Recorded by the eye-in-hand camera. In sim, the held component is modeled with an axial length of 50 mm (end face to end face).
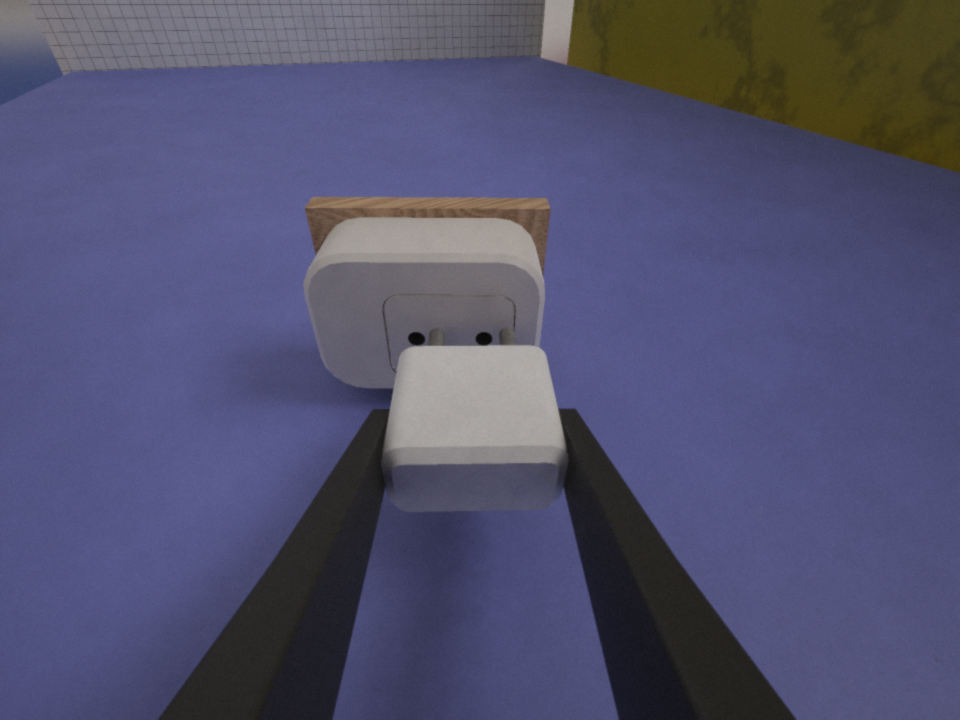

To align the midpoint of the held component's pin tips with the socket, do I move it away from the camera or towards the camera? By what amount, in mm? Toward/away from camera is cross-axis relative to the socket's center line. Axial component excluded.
3.9 mm away
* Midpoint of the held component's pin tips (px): (472, 333)
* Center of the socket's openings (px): (450, 338)
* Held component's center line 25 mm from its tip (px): (473, 396)
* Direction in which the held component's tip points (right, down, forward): [-0.03, -0.63, 0.78]
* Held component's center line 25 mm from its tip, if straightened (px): (472, 396)
